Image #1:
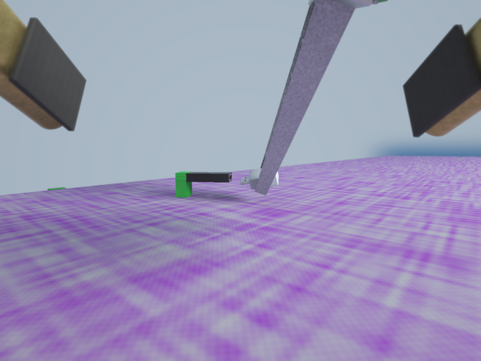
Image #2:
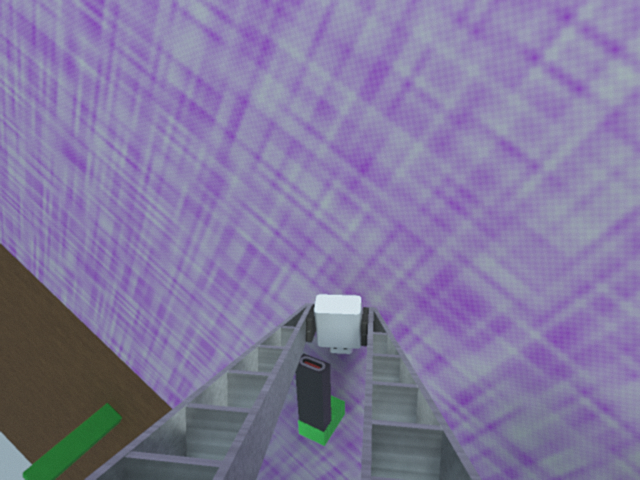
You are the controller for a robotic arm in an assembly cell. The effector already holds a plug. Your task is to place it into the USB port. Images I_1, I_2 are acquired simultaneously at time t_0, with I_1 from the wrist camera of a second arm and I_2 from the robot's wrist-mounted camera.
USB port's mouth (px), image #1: (230, 177)
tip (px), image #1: (241, 181)
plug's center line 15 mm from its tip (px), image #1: (262, 177)
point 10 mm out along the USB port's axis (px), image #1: (243, 177)
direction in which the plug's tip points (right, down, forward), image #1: [-0.96, 0.17, 0.24]
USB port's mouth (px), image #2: (312, 363)
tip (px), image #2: (341, 351)
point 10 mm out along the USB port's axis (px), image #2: (311, 343)
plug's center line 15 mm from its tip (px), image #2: (339, 324)
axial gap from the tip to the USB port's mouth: 10 mm
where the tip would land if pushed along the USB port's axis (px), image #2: (341, 371)
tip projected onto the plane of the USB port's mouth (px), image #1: (226, 181)

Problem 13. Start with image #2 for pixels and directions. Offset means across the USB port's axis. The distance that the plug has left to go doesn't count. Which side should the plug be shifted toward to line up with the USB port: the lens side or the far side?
the far side

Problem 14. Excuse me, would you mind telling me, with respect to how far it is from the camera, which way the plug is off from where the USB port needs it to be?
Too near the camera

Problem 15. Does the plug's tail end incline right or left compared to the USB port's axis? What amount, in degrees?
3 degrees left

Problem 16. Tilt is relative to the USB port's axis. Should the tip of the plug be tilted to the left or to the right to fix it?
The tip should be tilted to the left.

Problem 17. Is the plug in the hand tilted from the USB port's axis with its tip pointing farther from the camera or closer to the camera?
farther

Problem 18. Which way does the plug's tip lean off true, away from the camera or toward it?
Away

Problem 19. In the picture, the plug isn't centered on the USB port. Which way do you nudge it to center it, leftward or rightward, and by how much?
Leftward, 11 mm

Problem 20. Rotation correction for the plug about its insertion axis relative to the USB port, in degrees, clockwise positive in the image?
+23

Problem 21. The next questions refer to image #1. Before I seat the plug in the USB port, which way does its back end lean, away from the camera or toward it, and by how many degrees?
Toward the camera, by 4 degrees.

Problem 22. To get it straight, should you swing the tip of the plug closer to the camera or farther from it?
closer

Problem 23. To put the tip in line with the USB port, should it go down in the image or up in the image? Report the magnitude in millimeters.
3 mm up

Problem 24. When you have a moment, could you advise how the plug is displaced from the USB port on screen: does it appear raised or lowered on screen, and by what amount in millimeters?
Lowered, 3 mm
